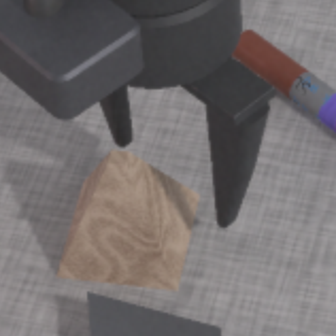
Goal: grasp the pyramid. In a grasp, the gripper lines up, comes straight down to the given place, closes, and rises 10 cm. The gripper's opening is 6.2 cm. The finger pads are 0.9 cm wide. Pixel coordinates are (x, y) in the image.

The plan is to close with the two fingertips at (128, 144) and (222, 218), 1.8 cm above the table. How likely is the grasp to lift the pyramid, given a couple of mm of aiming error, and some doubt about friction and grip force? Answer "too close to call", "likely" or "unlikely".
unlikely
